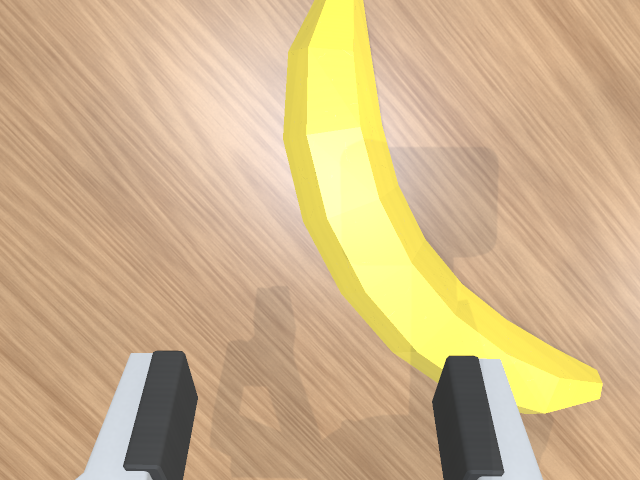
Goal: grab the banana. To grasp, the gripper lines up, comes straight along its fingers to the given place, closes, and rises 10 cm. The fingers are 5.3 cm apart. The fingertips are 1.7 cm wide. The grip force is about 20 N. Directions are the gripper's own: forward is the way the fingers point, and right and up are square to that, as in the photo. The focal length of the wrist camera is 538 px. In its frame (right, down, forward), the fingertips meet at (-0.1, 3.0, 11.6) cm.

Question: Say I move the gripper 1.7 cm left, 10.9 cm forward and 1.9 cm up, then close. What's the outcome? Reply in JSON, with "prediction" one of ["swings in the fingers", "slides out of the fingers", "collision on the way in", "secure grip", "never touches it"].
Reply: {"prediction": "collision on the way in"}

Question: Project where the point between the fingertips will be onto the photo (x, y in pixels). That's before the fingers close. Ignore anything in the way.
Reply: (271, 53)

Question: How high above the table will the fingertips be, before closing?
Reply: 1.6 cm

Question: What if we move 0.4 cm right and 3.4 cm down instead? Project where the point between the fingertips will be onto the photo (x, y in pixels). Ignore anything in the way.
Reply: (329, 445)

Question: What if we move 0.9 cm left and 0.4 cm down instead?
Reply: (274, 386)
